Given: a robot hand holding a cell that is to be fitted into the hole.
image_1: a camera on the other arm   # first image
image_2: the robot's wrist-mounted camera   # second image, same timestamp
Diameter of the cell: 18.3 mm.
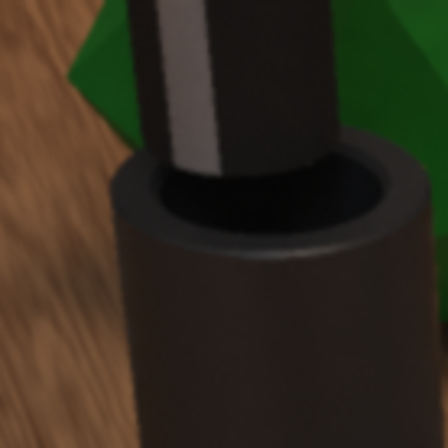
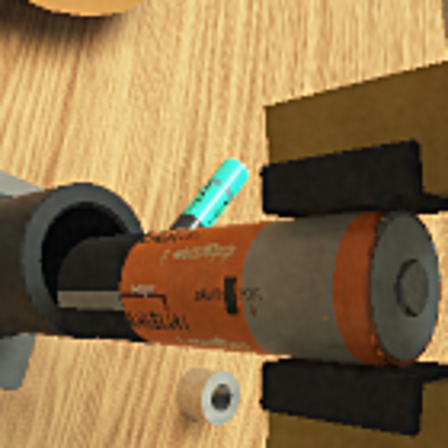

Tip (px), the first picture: [241, 137]
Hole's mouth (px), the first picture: [270, 182]
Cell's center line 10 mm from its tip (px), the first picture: [232, 33]
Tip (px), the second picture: [97, 288]
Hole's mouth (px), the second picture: [89, 260]
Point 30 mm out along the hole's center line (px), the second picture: [198, 254]
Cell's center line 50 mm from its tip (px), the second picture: [312, 288]
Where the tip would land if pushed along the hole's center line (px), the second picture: [90, 288]
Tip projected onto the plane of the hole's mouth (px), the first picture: [243, 162]

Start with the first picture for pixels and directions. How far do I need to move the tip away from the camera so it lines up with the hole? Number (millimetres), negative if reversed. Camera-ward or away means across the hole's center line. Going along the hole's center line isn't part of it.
-5

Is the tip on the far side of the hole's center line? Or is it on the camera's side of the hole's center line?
Far side

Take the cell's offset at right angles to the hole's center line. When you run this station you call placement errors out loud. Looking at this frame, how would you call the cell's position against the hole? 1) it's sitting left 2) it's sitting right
1
